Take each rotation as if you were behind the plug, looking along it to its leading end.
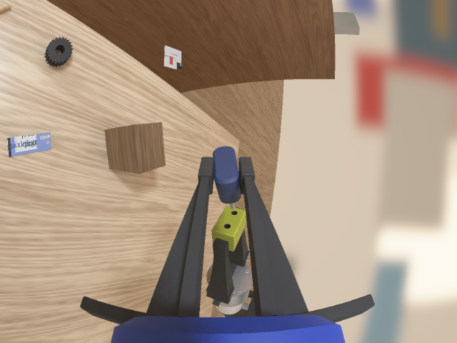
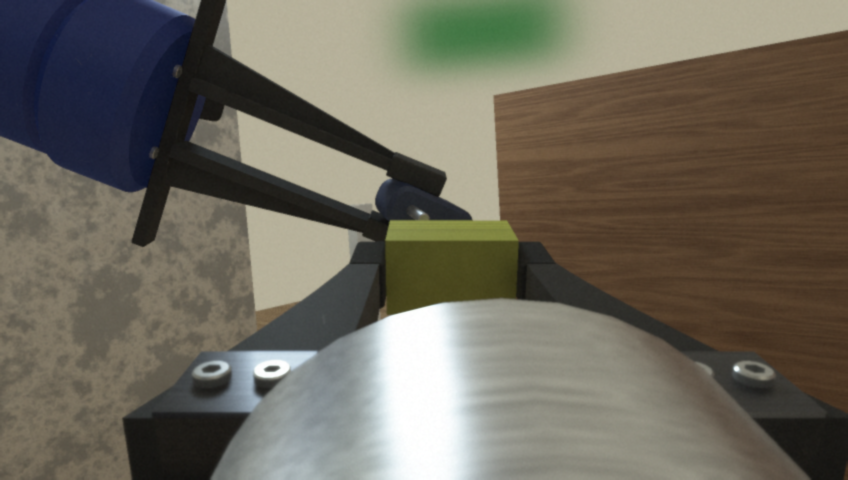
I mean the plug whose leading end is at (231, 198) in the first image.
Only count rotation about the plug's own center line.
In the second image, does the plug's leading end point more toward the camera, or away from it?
Toward

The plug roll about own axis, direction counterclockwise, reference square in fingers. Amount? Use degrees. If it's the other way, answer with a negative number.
4

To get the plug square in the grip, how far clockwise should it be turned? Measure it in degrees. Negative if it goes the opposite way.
4
